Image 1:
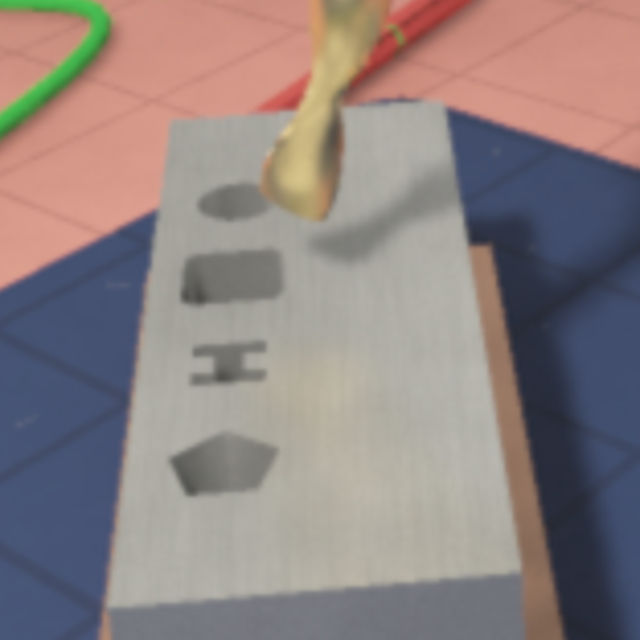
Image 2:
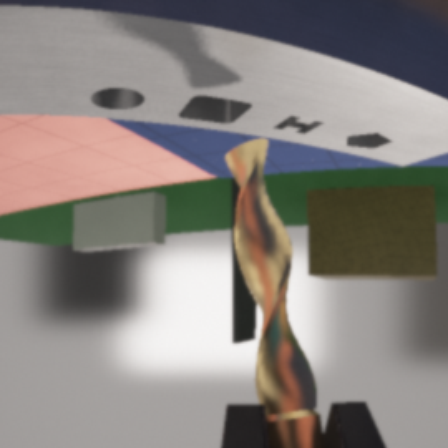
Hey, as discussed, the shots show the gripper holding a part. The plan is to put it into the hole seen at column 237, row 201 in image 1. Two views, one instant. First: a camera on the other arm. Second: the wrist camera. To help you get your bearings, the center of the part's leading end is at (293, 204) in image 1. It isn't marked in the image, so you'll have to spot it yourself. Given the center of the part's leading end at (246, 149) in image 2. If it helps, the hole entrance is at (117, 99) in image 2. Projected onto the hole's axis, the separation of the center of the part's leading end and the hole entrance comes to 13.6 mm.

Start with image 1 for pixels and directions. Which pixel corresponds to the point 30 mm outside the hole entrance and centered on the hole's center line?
(222, 34)
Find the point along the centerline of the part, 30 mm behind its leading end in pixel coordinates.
(343, 25)
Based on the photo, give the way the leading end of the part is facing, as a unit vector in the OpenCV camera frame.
[-0.27, 0.92, 0.30]
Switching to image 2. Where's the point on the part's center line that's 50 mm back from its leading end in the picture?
(282, 363)
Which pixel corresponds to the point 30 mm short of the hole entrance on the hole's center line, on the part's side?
(112, 219)
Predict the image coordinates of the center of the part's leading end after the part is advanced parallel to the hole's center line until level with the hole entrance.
(245, 97)
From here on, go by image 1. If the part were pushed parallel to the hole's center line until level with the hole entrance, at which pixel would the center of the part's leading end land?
(299, 284)
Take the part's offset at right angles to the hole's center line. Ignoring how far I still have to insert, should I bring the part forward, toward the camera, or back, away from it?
I should bring it back.
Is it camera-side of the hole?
Yes.
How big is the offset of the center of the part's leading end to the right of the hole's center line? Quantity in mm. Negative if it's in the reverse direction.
8.7
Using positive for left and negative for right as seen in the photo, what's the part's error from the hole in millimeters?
-8.7 mm
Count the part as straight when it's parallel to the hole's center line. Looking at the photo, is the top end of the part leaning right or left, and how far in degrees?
Right, 18°
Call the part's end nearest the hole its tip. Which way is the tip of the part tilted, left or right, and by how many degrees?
Left, 18 degrees
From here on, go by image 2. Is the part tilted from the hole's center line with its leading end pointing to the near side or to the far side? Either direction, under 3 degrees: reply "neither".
far side
